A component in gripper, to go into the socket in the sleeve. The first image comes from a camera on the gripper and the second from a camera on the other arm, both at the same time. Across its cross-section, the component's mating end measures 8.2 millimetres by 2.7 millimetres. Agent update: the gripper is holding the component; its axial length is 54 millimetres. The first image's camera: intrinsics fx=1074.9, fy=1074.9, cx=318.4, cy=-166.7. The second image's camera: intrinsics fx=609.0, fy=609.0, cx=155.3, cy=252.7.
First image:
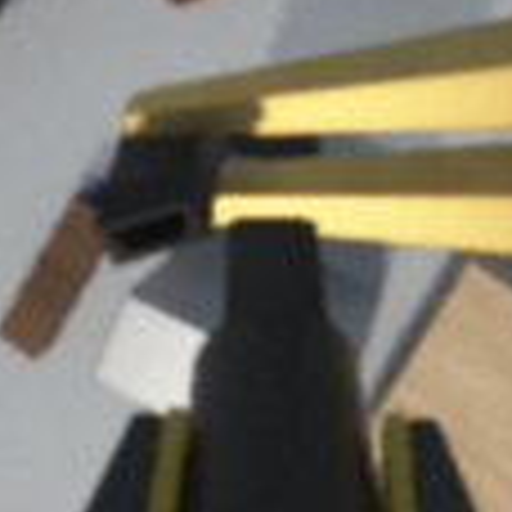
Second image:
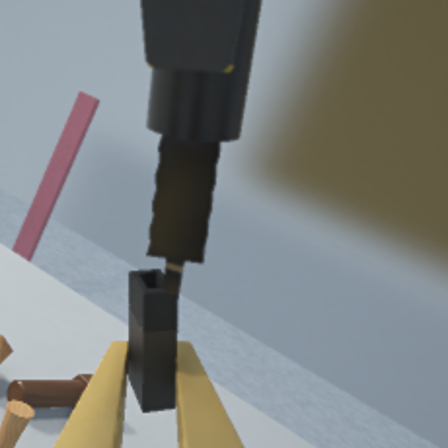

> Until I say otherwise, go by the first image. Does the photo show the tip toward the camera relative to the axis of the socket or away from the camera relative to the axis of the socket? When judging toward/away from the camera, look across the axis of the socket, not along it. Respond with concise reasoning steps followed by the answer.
The first image: tip at (270, 227), socket at (152, 233)
The second image: tip at (172, 283), socket at (152, 280)
Let g be the gap along the axis, d the offset away from the first image's camera, and s the offset to the right in the first image
s ≈ 13.1 mm
In the first image it looks -2.8 mm out along the axis: 0.6 g + 0.79 d - 0.06 s = -2.8
In the second image it looks -0.5 mm out along the axis: 0.93 g + 0.08 d - 0.36 s = -0.5
Solving: g = 5.1 mm, d = -6.4 mm
Final answer: toward
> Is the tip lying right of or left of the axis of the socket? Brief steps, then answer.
Tip at (270, 227), socket at (152, 233)
Gap along the axis ≈ 5.0 mm
Pushed straight in, it lands at (271, 199)
Its miss has a component of 114.2 px right
Scale that way ≈ 8.73 px/mm
Offset = 114.2 / 8.73 = 13.1 mm
Final answer: right
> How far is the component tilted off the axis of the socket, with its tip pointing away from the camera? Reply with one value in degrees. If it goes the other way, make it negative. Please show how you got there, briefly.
If it were straight, the component would be seen about 36° from end-on
It's seen about 31° from end-on
Its rear end leans 36 - 31 = 5° toward the camera, so its tip points away from the camera
Final answer: 5
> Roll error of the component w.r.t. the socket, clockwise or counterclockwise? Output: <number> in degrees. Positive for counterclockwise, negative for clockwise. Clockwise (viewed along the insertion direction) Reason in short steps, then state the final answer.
Across its tip, its midline runs from (234, 227) to (306, 226)
Matched to the socket, that would run from (237, 239) to (304, 215)
So it's rolled about 21° clockwise
Final answer: -21
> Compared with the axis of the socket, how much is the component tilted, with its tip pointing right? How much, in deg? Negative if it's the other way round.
-2
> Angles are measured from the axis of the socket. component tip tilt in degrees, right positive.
-2
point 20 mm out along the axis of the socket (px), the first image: (125, 363)
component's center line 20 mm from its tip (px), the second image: (189, 159)
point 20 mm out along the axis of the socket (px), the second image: (154, 171)
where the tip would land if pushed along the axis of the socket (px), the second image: (172, 312)
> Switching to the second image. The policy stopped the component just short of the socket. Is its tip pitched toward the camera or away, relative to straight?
Its tip is pitched away from the camera.
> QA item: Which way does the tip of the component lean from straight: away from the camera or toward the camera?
The tip leans 3° away from the camera.
